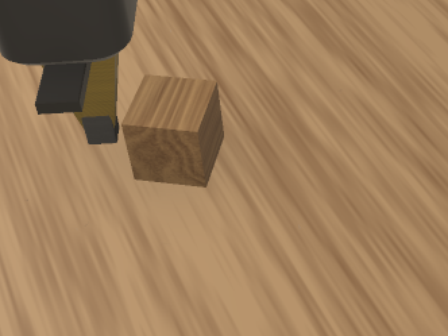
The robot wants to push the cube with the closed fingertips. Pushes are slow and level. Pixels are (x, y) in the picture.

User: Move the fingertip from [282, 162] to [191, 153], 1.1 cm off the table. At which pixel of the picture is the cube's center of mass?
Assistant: [175, 130]

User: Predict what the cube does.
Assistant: It slides, and turns clockwise by about 15° (seen from above).
